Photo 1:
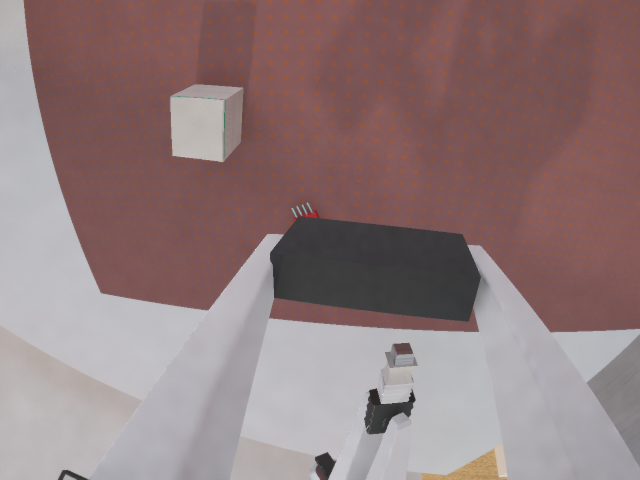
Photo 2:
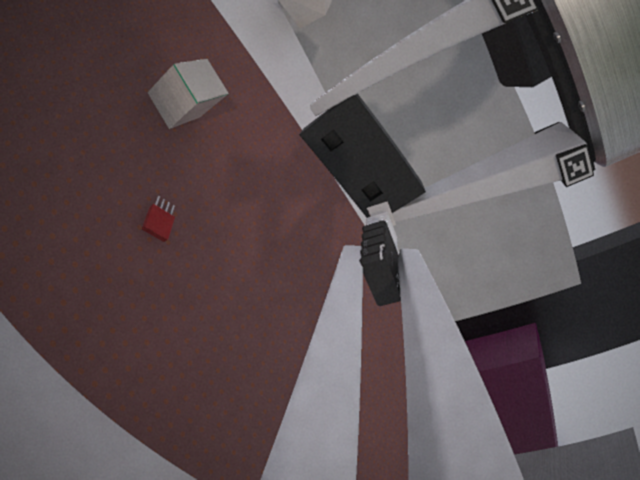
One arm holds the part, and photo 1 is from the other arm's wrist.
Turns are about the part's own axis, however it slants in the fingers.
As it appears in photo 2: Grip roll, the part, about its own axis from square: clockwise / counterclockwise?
Counterclockwise

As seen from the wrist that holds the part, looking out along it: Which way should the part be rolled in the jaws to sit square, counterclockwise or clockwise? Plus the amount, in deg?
Clockwise, 24°

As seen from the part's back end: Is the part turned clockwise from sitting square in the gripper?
No

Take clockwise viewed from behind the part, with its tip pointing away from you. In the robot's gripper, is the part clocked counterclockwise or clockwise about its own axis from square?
Counterclockwise
